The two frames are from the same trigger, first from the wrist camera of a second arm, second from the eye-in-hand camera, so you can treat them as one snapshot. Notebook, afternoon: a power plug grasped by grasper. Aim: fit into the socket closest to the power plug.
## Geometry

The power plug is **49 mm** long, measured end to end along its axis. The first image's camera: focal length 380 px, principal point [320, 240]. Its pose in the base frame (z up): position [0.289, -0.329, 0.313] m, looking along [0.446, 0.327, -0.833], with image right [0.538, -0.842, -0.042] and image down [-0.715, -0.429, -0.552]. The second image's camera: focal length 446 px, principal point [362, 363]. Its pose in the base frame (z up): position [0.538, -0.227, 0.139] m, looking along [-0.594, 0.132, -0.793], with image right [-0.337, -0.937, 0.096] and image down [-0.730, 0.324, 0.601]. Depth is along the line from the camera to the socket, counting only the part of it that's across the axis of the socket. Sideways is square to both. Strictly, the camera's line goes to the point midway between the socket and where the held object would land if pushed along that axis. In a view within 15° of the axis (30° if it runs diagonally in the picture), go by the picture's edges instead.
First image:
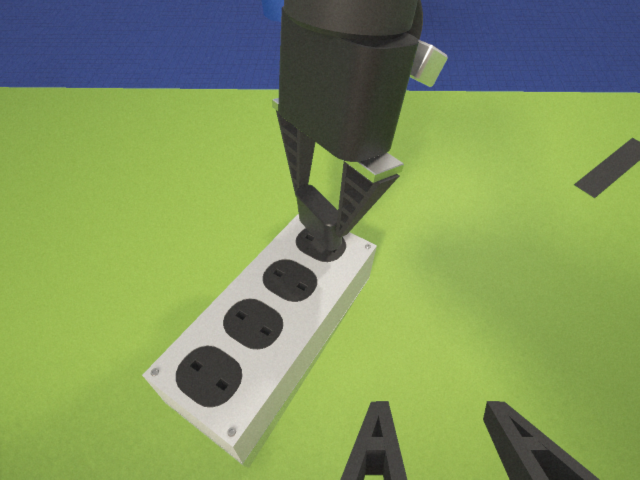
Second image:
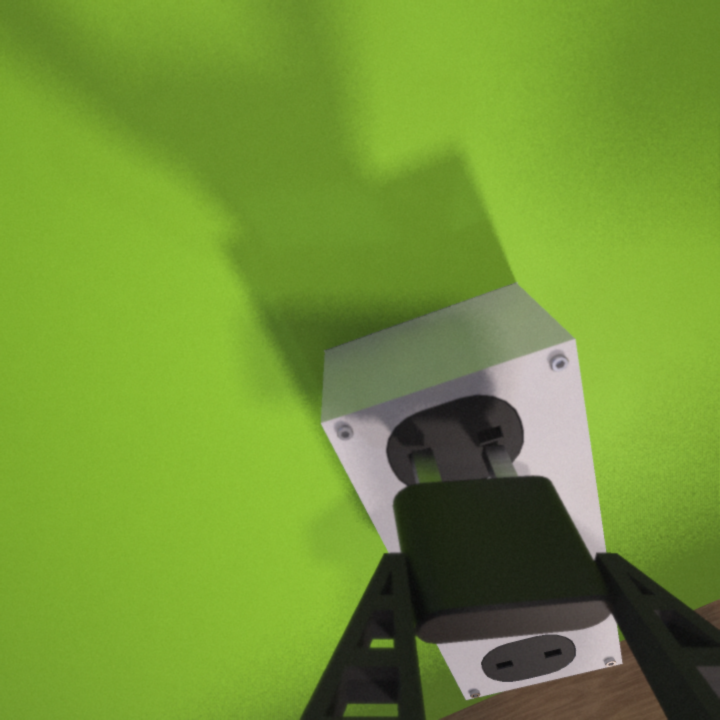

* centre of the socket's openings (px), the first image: [320, 243]
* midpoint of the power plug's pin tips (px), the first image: [320, 241]
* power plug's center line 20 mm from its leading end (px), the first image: [319, 227]
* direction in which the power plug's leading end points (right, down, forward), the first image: [0.04, 0.56, 0.83]
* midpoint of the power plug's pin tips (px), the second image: [456, 451]
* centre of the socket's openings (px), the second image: [455, 446]
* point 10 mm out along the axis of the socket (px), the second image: [463, 469]
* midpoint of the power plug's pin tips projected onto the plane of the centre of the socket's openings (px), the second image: [455, 447]
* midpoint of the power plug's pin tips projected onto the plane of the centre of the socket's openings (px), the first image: [320, 243]
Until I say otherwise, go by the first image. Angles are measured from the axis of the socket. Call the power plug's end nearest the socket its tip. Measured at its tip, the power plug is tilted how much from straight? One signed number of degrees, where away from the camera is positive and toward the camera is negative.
+7°
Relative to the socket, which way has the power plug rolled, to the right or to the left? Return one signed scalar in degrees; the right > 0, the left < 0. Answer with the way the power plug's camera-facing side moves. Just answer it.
-21
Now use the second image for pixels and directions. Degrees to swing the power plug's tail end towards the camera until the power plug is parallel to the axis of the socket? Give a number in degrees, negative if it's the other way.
8
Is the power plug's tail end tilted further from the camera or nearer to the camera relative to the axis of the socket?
further
